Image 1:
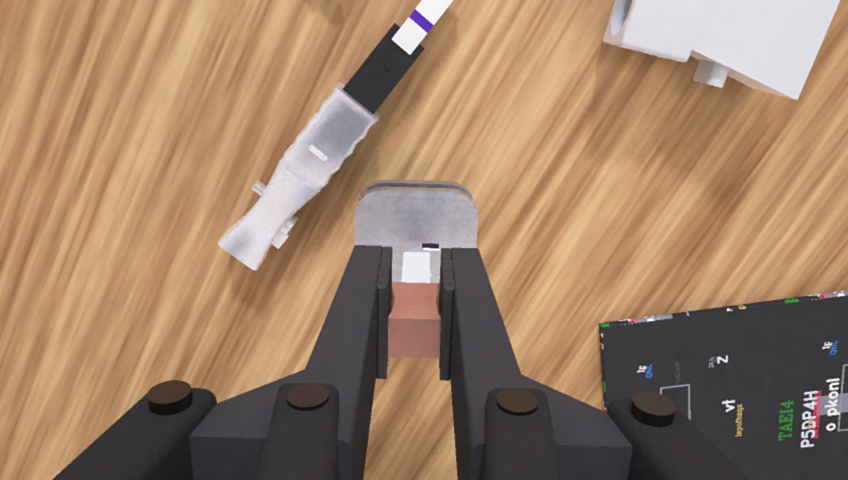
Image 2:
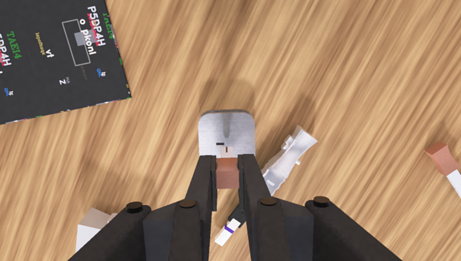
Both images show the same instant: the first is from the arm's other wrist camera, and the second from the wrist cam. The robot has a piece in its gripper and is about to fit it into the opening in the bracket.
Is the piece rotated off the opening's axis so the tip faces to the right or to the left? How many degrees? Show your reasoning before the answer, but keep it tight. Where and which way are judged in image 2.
Tip at x=226, y=145
30 mm back along its center line: x=227, y=166
If it were straight, that would be at x=227, y=165
The difference has a component of 0.0 px to the right
At about 2.26 px/mm, that's 0.0 / 2.26 = 0.0 mm
Its rear end leans asin(0.0 / 30) = 0° that way
Answer: 0 degrees
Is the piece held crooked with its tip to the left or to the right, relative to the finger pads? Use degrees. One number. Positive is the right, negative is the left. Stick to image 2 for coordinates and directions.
0
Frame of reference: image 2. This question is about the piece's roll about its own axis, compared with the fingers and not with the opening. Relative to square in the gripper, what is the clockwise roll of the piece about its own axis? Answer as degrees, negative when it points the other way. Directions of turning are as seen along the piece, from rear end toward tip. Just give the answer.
0
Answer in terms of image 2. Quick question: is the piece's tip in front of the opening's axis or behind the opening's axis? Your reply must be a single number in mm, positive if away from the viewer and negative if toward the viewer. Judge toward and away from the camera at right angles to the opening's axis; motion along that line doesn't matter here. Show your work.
Image 2: tip at x=226, y=145, opening at x=220, y=144
Image 1: tip at x=416, y=248, opening at x=430, y=246
Let g be the gap along the axis, d the offset away from image 2's camera, and s the offset to the right in image 2
s ≈ 3.4 mm
In image 2 it looks 0.8 mm out along the axis: 0.29 g + 0.96 d - 0.03 s = 0.8
In image 1 it looks 0.3 mm out along the axis: 0.35 g - 0.93 d - 0.09 s = 0.3
Solving: g = 2.3 mm, d = 0.2 mm
Answer: 0.2
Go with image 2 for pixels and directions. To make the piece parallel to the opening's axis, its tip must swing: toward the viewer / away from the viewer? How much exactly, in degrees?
0 degrees
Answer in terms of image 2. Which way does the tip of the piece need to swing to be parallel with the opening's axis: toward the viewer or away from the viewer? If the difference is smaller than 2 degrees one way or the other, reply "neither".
neither
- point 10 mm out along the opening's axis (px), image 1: x=430, y=261
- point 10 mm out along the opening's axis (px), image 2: x=219, y=149
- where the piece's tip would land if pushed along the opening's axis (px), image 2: x=226, y=144
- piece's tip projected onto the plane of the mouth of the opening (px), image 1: x=416, y=244
